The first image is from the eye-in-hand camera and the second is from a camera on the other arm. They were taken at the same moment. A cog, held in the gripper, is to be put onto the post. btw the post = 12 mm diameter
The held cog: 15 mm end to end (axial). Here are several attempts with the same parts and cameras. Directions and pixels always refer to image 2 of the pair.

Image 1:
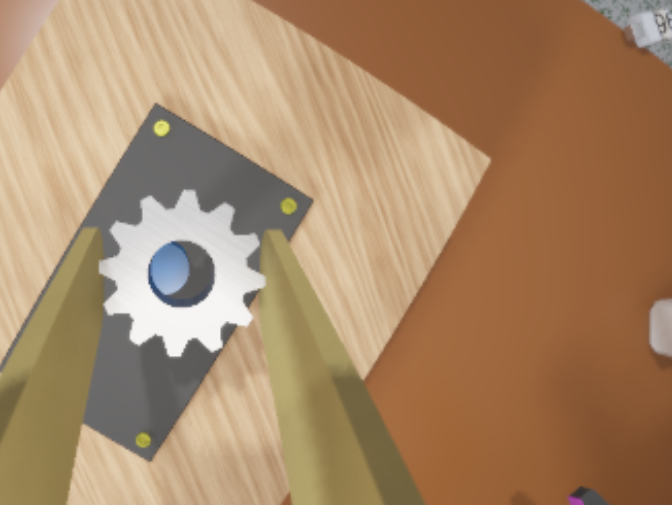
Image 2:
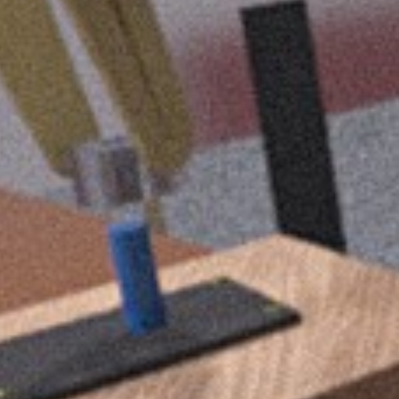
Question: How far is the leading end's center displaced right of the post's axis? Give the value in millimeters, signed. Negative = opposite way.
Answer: 4
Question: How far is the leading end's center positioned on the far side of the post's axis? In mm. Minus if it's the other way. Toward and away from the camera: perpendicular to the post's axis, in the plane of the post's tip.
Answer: -2
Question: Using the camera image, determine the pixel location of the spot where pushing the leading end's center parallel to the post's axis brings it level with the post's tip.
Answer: [139, 225]

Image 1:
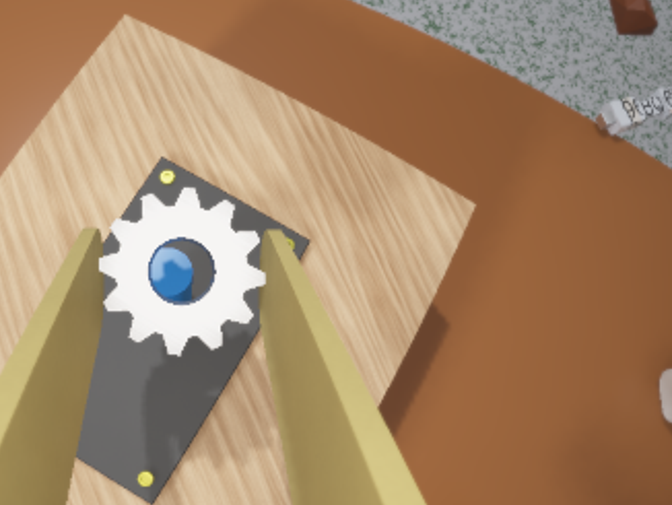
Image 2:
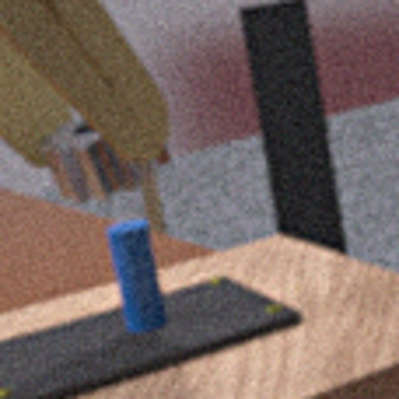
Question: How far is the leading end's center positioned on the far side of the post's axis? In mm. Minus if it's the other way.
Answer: -5
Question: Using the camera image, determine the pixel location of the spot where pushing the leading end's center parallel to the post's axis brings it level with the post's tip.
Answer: [127, 230]

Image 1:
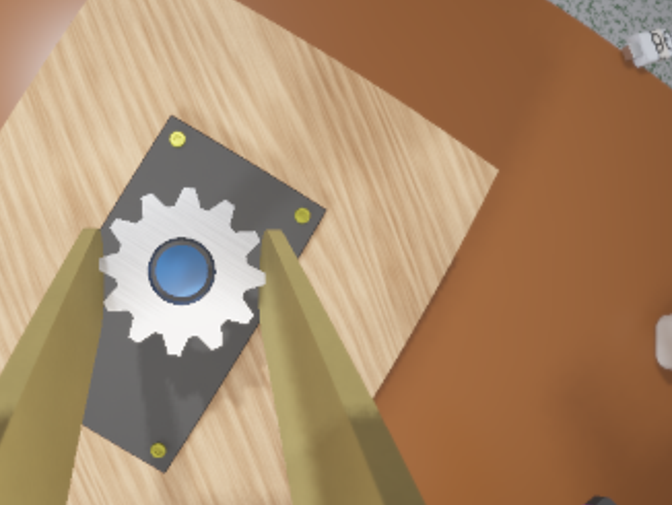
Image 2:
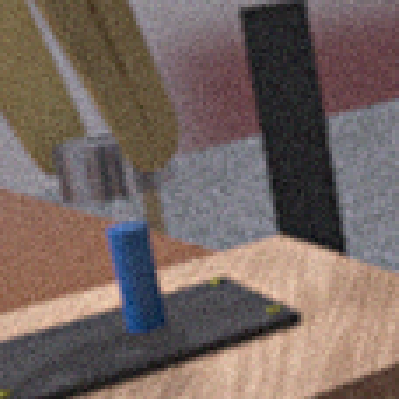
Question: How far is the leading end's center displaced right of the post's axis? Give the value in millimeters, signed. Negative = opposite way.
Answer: 0
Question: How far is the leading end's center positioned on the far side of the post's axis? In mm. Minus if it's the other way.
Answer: 0
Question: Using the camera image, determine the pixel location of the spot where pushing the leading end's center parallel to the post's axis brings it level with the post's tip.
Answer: [126, 226]

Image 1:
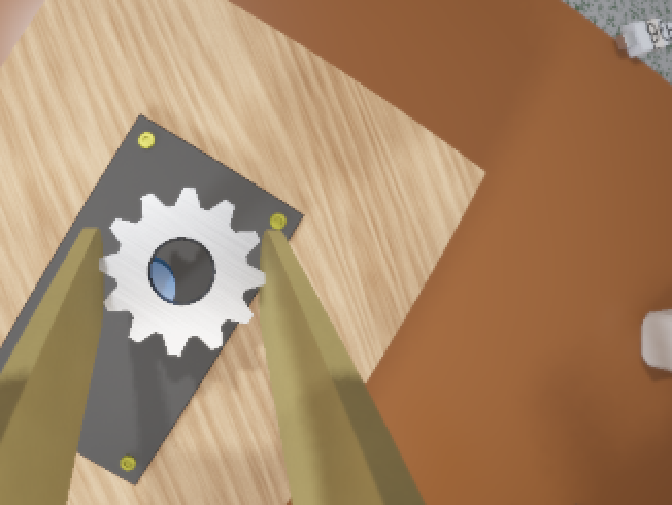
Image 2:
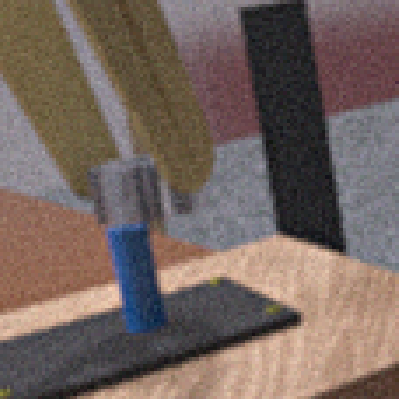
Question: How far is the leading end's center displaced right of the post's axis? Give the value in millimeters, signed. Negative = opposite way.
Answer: 8
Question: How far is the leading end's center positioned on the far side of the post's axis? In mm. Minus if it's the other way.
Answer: -2
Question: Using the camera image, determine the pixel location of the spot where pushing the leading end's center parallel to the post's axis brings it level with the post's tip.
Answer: [155, 222]
